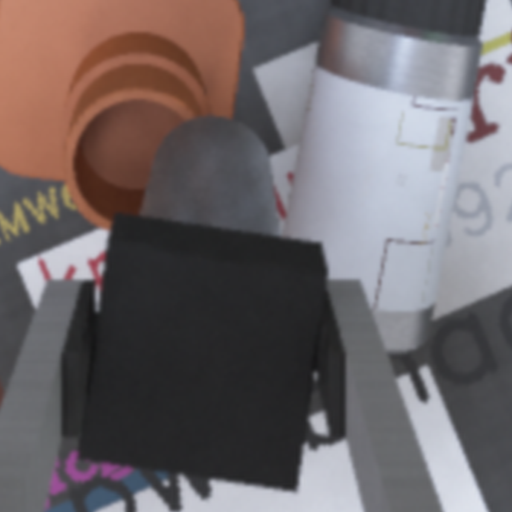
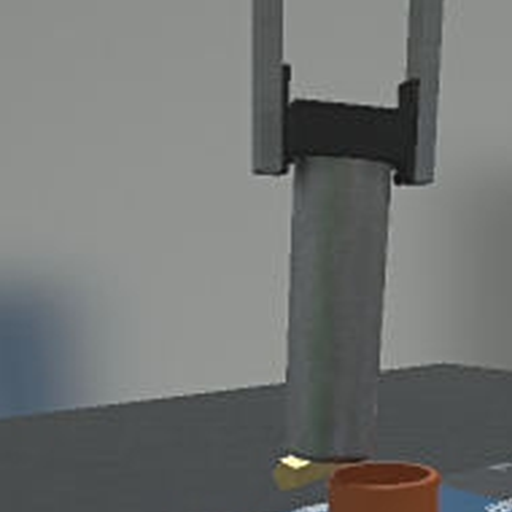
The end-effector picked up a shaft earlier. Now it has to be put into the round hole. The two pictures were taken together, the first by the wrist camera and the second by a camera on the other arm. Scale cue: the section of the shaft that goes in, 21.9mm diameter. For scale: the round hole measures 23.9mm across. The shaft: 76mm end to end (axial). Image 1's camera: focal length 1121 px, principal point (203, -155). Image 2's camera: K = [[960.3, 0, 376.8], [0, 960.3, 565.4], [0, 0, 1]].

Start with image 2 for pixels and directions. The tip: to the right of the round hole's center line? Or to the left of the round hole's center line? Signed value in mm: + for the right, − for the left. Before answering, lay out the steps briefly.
Tip at (328, 456), round hole at (382, 473)
Gap along the axis ≈ 5.2 mm
Pushed straight in, it lands at (329, 477)
Its miss has a component of 53.4 px to the left
Scale that way ≈ 4.08 px/mm
Offset = 53.4 / 4.08 = 13.1 mm
Answer: -13.1

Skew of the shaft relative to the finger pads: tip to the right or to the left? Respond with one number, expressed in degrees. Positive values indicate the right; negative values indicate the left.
-1

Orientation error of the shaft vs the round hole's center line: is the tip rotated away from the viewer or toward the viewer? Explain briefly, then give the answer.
If it were straight, the shaft would be seen about 78° from end-on
It's seen about 79° from end-on
Its rear end leans 79 - 78 = 1° away from the viewer, so its tip points toward the viewer
Answer: toward

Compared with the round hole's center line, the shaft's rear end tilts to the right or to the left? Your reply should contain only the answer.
right

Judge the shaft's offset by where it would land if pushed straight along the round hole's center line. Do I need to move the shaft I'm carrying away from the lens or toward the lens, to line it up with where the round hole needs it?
I need to move it away from the lens.

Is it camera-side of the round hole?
Yes.
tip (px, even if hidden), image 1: (211, 172)
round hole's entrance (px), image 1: (137, 163)
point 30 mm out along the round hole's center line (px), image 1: (137, 215)
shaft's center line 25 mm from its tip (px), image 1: (209, 218)
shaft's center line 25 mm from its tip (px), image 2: (333, 351)
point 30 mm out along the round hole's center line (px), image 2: (381, 349)
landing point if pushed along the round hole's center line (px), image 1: (210, 164)

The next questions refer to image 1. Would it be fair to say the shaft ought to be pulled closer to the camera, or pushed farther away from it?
pulled

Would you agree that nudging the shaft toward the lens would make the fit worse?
No
